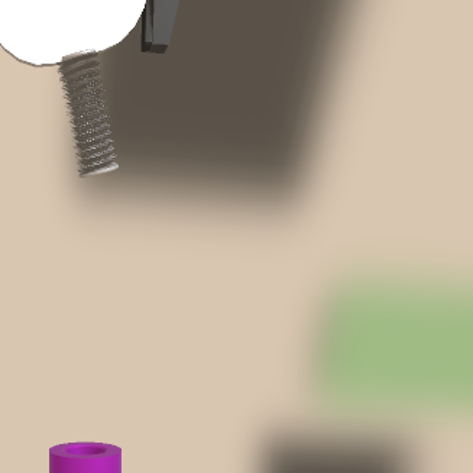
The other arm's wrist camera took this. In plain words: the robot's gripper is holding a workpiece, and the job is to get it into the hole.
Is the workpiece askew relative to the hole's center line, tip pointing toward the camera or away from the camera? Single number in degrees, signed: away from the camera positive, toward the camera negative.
16
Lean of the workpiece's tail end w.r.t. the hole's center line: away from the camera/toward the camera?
Toward
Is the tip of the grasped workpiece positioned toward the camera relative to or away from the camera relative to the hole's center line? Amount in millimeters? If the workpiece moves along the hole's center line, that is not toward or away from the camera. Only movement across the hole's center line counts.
Away, 4 mm
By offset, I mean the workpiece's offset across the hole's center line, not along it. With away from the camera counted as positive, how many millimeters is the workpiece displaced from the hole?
4 mm
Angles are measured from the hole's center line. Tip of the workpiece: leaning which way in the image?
Right
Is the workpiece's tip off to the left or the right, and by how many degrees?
The right, 13°
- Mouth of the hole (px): (85, 449)
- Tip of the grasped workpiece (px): (98, 173)
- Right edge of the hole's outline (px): (105, 449)
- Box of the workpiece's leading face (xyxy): [78, 167, 118, 178]
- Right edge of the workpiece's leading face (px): (118, 168)
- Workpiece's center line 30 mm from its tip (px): (68, 11)
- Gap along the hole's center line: 66 mm
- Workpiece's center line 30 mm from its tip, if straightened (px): (99, 20)
